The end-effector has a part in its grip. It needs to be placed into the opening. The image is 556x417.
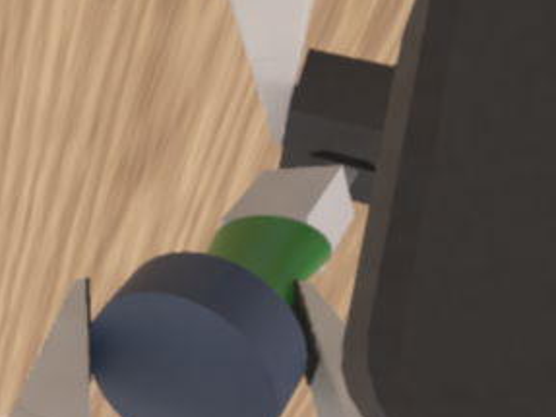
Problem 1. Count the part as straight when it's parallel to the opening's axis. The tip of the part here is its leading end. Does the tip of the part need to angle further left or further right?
Further left
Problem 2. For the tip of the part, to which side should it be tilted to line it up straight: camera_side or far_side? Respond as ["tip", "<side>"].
["tip", "camera_side"]
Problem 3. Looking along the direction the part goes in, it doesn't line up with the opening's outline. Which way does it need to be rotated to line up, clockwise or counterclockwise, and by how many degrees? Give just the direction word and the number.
clockwise 26
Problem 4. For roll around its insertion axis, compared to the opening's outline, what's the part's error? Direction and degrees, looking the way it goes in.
Counterclockwise 26°
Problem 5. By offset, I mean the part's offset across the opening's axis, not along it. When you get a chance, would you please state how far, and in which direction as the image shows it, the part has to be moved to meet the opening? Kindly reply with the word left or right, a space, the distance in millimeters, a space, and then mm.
right 4 mm
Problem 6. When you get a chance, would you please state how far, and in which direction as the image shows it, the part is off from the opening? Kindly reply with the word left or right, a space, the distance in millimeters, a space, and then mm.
left 4 mm
